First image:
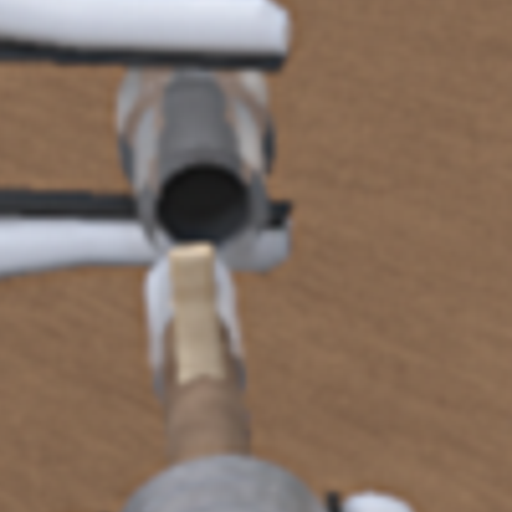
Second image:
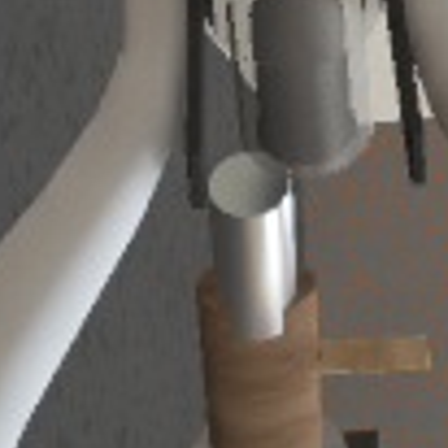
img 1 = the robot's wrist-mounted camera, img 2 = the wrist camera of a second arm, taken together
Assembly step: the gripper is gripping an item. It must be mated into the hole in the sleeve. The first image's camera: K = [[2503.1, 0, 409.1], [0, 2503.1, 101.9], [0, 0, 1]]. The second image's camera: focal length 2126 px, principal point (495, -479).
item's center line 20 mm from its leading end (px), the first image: (203, 406)
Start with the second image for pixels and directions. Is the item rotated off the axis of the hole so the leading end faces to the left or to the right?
right
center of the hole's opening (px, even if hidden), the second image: (306, 126)
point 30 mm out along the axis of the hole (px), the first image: (219, 370)
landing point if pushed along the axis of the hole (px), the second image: (245, 147)
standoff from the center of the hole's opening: 0.0044 m
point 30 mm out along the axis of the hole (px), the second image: (326, 355)
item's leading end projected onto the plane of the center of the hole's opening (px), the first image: (187, 265)
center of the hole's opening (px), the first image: (203, 208)
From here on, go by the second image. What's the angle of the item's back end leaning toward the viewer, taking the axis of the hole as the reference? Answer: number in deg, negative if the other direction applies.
-1
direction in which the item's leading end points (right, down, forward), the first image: [-0.13, -0.38, 0.92]
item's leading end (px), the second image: (249, 184)
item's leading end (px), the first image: (188, 287)
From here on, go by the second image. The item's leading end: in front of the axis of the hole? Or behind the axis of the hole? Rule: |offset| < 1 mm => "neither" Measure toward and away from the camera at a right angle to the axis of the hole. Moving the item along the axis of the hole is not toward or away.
in front
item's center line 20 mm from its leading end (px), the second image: (259, 334)
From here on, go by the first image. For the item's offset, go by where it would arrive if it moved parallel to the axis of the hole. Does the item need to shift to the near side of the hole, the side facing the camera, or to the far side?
near
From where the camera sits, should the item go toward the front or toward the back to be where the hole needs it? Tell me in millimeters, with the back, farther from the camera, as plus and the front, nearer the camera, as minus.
-5.0 mm
